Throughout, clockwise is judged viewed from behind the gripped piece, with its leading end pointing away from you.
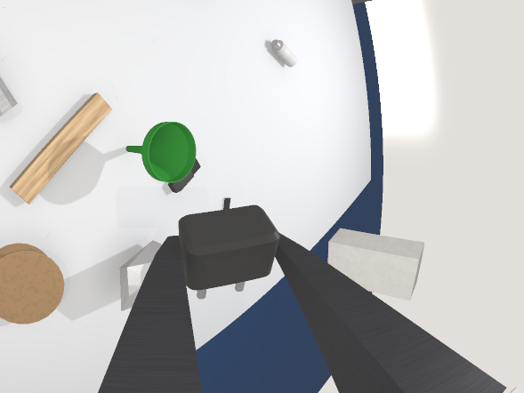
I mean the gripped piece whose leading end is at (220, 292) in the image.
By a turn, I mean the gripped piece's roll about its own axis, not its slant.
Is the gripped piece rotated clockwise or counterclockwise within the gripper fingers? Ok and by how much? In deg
8 degrees counterclockwise
